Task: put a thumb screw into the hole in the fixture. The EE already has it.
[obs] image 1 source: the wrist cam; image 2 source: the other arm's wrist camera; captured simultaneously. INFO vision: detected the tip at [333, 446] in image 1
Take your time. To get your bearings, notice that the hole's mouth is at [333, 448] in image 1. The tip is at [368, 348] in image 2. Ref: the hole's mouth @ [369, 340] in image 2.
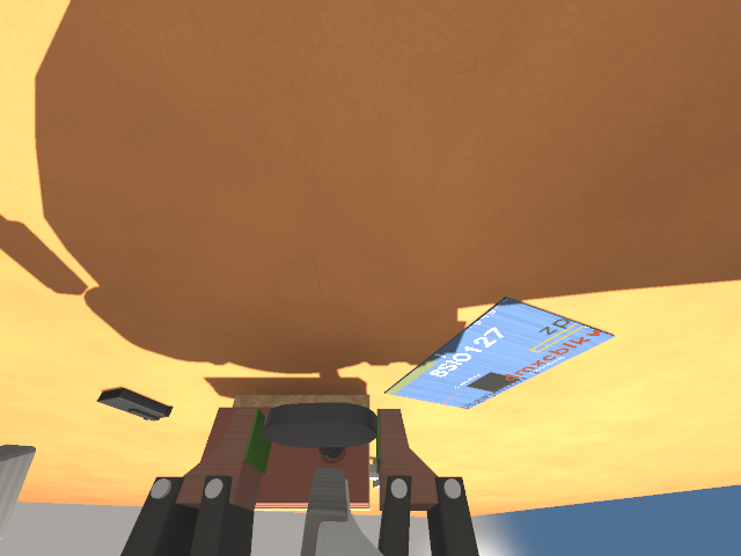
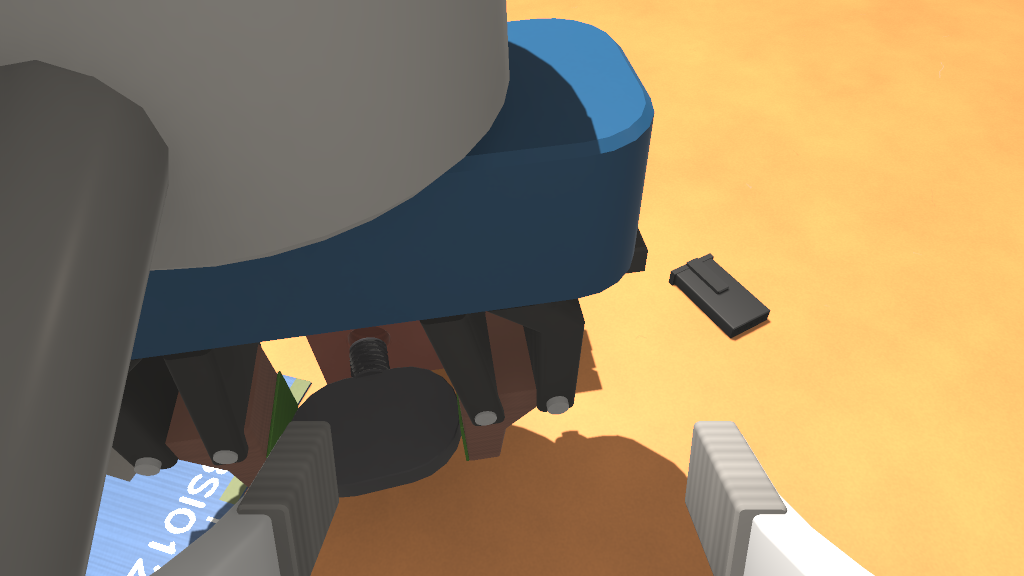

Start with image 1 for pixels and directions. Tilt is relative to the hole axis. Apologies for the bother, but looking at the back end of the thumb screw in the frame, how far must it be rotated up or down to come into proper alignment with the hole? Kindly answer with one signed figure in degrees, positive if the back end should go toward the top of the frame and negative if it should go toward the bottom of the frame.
-2°
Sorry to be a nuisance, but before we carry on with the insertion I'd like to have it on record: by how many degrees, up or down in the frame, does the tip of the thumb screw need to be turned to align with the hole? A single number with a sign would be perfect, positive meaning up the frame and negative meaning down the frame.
+2°
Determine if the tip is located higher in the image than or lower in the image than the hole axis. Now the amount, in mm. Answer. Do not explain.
lower, 0.1 mm
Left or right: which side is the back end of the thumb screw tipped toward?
Left
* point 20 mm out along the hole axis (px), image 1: [328, 434]
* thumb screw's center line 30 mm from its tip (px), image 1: [317, 421]
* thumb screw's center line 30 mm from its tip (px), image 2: [379, 449]
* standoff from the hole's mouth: 2.6 mm
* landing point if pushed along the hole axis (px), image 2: [368, 340]
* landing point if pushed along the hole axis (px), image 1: [333, 448]
